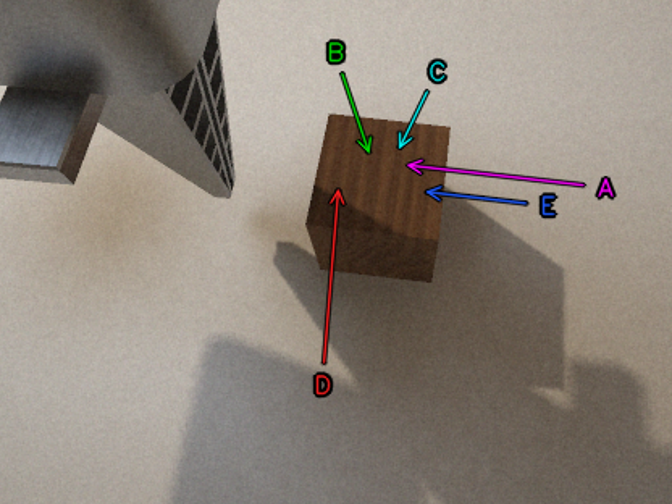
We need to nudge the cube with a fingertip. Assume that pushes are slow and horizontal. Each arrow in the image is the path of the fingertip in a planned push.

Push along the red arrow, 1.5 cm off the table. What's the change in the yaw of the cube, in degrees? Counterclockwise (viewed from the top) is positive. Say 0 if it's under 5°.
-48
